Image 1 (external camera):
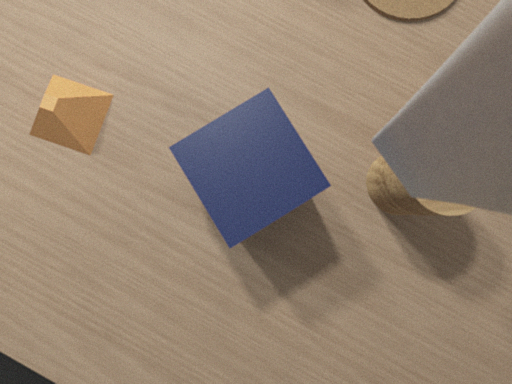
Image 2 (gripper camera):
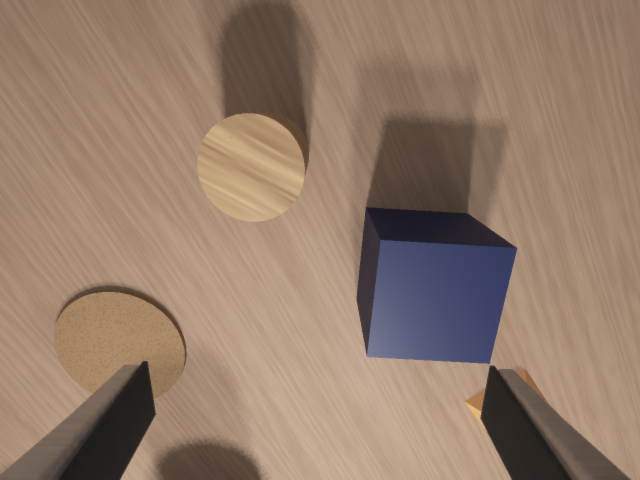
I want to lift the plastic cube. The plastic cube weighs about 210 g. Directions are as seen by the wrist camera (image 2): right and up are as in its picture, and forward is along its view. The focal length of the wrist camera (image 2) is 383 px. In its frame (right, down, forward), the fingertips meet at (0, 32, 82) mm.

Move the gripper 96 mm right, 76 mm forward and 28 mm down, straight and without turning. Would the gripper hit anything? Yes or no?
No

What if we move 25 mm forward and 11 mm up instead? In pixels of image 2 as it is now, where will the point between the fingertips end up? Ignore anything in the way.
(318, 316)

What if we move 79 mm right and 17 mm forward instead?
(625, 364)

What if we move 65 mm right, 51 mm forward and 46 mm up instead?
(505, 200)

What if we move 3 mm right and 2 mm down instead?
(333, 400)
